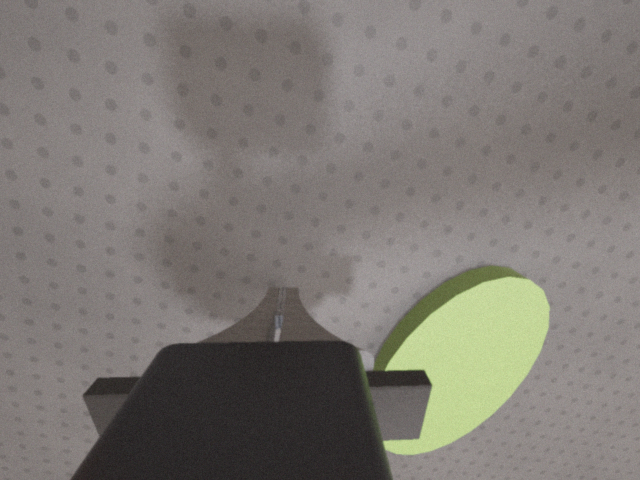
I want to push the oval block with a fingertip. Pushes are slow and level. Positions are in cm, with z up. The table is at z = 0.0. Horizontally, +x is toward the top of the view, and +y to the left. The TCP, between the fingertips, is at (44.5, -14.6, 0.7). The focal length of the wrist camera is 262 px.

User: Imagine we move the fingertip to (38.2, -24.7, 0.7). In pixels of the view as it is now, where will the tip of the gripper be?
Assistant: (462, 379)

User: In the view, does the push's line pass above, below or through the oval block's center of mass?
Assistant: Through it

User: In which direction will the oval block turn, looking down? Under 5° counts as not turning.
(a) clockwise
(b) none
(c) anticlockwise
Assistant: b

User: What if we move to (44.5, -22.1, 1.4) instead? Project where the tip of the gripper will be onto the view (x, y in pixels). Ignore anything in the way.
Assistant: (443, 296)

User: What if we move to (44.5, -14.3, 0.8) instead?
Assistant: (277, 293)

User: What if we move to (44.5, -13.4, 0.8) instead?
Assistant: (258, 292)

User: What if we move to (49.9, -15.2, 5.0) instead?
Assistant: (283, 201)
